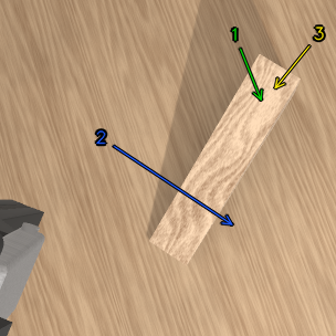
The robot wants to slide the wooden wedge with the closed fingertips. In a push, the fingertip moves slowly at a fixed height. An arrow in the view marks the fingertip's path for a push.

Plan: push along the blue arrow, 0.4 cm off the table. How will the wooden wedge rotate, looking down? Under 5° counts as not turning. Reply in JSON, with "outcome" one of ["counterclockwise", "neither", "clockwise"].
{"outcome": "counterclockwise"}
